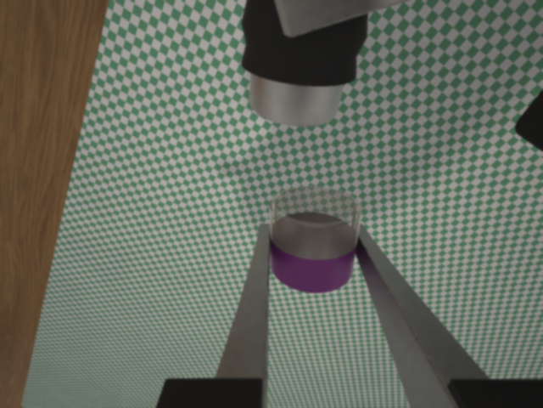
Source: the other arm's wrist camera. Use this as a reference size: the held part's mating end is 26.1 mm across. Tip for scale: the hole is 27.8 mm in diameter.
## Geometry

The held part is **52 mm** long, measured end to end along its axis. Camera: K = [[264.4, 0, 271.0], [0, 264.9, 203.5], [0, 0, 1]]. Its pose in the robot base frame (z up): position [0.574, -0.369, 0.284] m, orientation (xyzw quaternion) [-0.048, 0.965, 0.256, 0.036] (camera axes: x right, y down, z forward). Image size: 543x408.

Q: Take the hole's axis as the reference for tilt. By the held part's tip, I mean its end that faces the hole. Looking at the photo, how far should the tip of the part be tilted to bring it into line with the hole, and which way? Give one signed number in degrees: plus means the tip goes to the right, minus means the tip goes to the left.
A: 7°
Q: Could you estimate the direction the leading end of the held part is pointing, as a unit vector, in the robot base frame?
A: [0.03, 0.98, -0.20]
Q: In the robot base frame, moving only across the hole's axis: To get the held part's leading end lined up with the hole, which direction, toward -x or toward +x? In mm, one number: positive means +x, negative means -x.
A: -8.4
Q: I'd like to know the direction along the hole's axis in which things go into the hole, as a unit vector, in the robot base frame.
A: [-0.09, 0.99, 0.05]
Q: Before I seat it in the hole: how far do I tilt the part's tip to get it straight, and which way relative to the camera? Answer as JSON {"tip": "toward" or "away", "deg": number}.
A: {"tip": "toward", "deg": 14}
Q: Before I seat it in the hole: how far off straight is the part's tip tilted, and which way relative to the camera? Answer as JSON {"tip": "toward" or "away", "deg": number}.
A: {"tip": "away", "deg": 14}
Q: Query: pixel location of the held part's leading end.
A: (293, 107)
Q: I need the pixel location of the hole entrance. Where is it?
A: (314, 202)
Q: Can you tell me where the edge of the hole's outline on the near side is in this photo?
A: (315, 222)
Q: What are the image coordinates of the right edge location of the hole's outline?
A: (355, 204)
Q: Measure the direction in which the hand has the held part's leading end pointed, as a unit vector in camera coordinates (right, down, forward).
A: [-0.08, 0.75, 0.66]
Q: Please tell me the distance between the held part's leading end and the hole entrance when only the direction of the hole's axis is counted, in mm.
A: 31.1
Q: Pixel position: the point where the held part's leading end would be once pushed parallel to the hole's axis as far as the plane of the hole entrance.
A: (290, 201)
